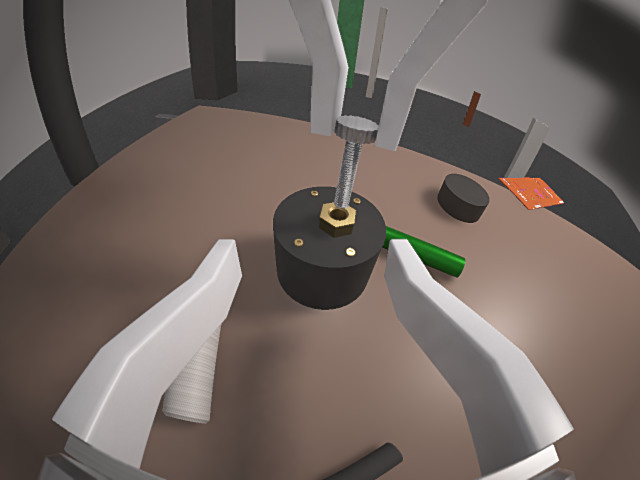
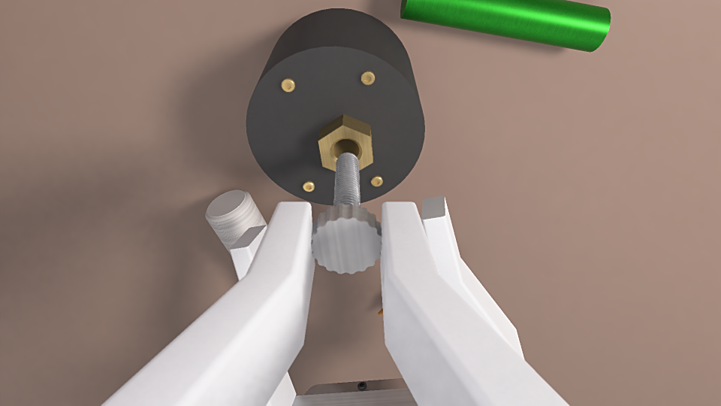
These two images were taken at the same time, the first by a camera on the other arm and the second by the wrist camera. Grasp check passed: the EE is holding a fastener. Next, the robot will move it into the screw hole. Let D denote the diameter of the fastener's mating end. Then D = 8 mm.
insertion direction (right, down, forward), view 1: [-0.08, 0.66, 0.74]
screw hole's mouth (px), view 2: (346, 151)
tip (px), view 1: (341, 204)
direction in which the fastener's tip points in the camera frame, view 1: [-0.12, 0.70, 0.70]
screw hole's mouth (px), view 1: (338, 213)
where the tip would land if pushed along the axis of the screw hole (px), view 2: (347, 152)
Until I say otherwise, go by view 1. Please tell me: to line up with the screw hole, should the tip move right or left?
left
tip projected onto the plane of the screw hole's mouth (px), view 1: (339, 213)
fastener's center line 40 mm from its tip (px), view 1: (355, 134)
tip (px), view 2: (347, 162)
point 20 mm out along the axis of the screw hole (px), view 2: (344, 184)
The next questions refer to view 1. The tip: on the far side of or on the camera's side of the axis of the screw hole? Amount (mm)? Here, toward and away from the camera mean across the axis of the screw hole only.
camera's side, 0.1 mm
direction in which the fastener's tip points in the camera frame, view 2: [-0.02, -0.56, 0.83]
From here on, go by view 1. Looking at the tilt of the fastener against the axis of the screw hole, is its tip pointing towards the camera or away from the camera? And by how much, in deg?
towards, 4 deg
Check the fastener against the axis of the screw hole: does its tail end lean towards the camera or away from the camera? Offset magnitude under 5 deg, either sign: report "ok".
ok
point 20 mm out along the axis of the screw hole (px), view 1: (343, 183)
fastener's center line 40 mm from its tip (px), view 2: (346, 233)
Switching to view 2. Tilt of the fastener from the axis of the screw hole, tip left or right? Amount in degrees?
left, 1 deg
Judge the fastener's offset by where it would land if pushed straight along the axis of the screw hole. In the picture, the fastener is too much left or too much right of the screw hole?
Too much right
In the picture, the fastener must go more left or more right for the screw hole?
More left
